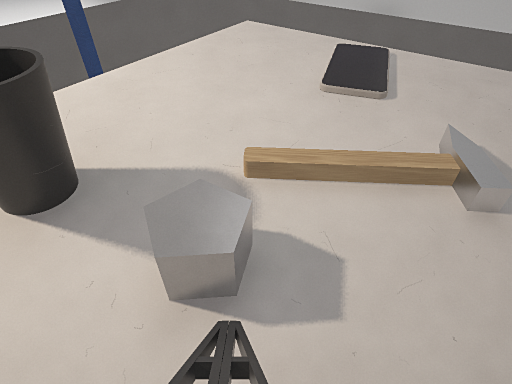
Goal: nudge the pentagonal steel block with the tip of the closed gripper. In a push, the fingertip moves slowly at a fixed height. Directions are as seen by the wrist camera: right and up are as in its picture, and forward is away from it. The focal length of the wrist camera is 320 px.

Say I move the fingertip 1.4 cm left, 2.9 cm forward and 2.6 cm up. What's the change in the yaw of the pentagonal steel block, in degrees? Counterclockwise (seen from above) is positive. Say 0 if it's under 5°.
0

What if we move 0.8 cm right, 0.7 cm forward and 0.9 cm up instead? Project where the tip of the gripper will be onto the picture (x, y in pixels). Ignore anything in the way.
(250, 296)

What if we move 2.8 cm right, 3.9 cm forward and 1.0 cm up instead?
(291, 274)

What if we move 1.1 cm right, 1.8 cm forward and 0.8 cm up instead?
(258, 289)

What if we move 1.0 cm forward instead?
(231, 315)

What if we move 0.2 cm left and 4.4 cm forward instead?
(233, 290)
